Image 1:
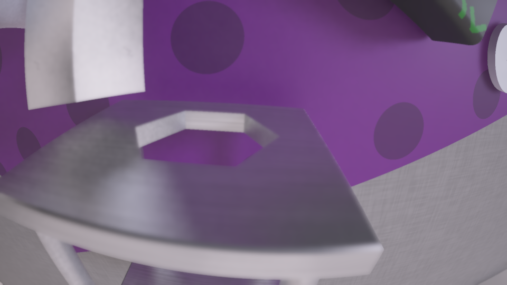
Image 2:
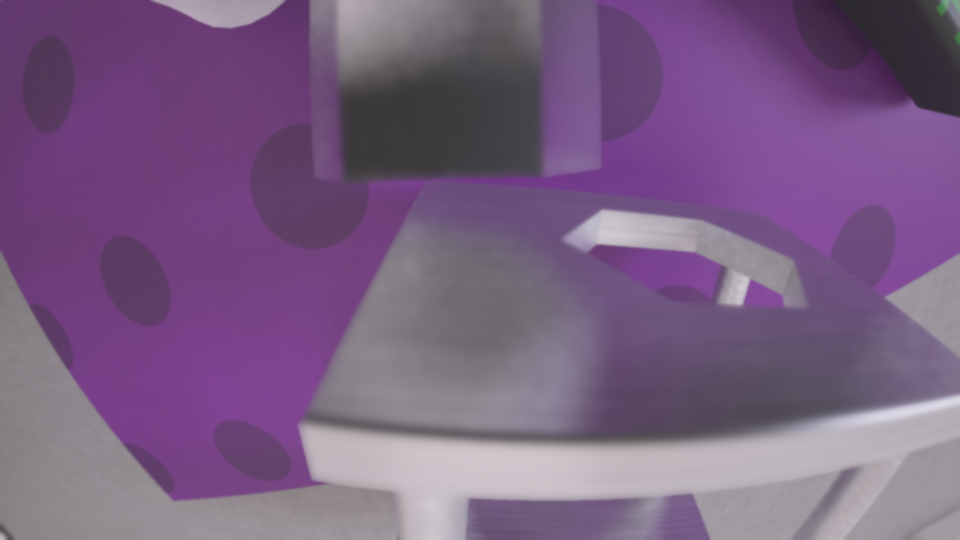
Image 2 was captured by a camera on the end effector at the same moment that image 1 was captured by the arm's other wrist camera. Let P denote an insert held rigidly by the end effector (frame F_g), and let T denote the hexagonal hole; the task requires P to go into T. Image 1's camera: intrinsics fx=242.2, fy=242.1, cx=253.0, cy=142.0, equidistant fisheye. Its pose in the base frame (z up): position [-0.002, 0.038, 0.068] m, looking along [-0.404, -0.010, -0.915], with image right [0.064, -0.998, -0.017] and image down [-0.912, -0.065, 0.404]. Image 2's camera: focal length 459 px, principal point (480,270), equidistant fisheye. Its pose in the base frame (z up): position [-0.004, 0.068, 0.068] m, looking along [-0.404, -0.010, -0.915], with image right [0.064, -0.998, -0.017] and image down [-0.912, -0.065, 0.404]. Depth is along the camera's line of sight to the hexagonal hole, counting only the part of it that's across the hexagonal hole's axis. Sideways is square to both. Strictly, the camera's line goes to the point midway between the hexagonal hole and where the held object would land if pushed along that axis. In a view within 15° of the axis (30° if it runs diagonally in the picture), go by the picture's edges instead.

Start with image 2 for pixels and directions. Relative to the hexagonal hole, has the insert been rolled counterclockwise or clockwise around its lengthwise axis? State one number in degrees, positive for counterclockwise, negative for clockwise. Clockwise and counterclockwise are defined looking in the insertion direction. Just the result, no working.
-0.3
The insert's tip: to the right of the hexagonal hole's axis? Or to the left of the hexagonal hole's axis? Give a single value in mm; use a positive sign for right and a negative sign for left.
-23
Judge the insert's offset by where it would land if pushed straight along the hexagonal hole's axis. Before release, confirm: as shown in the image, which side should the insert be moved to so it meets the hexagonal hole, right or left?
Right
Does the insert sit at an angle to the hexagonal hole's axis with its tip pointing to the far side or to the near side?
near side
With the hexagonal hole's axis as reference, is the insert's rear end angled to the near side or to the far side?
far side
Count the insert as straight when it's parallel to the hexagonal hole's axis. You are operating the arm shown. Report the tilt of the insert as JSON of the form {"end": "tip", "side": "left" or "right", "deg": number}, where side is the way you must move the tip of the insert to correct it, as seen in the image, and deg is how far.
{"end": "tip", "side": "left", "deg": 7.0}
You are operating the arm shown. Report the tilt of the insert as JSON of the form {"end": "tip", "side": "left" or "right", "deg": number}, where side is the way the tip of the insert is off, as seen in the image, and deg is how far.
{"end": "tip", "side": "right", "deg": 7.0}
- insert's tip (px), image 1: (89,97)
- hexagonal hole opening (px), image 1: (203,131)
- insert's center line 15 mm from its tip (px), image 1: (86,24)
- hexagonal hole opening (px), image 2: (691,250)
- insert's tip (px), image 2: (454,169)
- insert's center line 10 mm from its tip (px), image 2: (451,58)
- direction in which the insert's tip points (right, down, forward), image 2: [0.03, 0.96, 0.27]
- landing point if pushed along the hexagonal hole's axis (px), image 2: (451,232)
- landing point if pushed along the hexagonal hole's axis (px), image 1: (93,125)
